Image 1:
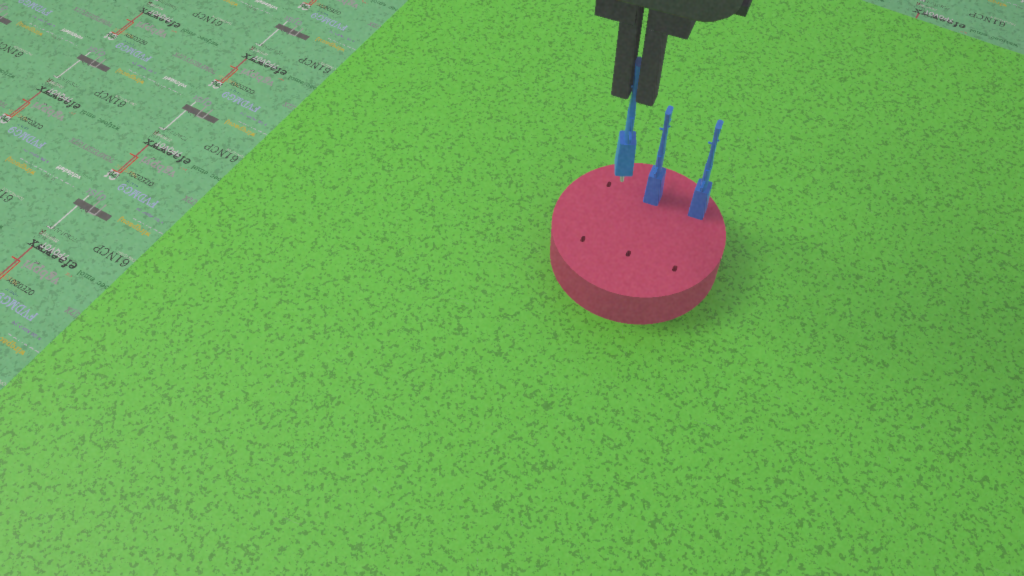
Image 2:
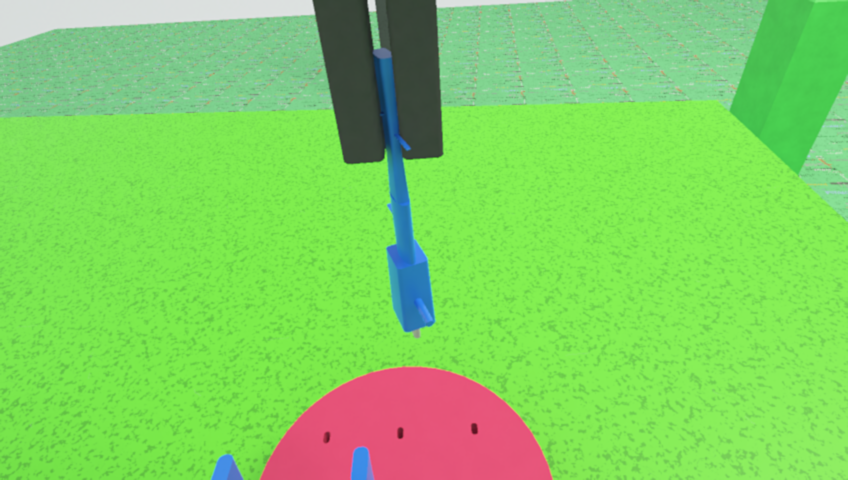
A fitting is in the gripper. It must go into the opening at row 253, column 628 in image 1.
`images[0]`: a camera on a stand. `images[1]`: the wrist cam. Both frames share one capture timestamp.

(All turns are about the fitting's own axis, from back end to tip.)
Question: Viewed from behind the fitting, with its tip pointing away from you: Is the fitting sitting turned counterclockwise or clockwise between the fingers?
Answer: Counterclockwise
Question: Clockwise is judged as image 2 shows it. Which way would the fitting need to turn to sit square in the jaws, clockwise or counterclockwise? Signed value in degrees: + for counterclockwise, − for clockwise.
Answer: -20
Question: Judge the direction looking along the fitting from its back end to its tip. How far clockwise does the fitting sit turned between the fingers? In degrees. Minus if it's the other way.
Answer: -20
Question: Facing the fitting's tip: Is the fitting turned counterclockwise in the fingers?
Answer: No
